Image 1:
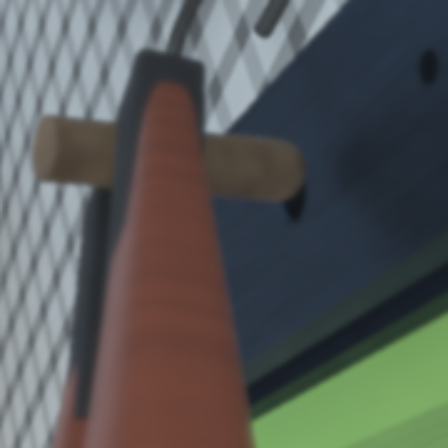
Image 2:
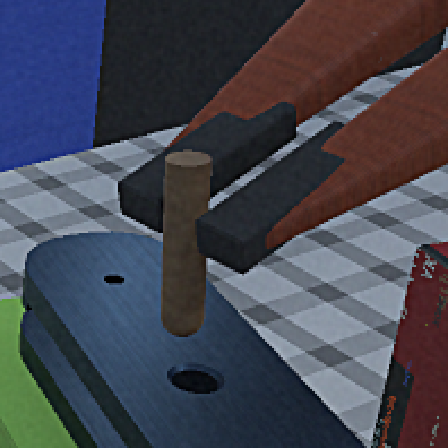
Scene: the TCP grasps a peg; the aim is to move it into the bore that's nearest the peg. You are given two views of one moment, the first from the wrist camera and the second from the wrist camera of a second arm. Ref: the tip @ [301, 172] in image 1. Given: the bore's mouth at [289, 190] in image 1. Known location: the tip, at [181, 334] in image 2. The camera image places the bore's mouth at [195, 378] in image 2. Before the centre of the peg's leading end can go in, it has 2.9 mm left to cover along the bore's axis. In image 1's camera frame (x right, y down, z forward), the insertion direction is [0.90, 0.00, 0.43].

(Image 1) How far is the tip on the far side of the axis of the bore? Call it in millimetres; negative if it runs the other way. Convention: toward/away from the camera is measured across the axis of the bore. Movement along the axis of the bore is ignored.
-9.0
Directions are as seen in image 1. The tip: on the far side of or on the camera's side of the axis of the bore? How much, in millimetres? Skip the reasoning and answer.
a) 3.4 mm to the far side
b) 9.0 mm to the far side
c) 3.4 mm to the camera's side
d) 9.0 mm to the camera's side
d
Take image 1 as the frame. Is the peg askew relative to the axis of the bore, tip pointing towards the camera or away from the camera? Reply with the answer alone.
away
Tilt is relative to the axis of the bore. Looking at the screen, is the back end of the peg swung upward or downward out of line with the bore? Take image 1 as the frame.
upward
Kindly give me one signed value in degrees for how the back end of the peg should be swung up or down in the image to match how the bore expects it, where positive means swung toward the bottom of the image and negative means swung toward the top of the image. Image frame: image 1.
+4°
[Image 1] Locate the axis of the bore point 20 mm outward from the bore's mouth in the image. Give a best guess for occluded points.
[138, 190]
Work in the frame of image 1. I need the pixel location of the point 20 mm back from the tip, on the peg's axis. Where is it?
[147, 158]
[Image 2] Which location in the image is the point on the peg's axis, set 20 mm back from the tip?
[185, 226]
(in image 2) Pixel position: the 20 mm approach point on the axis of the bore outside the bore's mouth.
[211, 273]
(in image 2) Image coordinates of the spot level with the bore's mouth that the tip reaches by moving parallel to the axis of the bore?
[179, 348]
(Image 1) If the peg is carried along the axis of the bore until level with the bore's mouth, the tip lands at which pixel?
[322, 172]
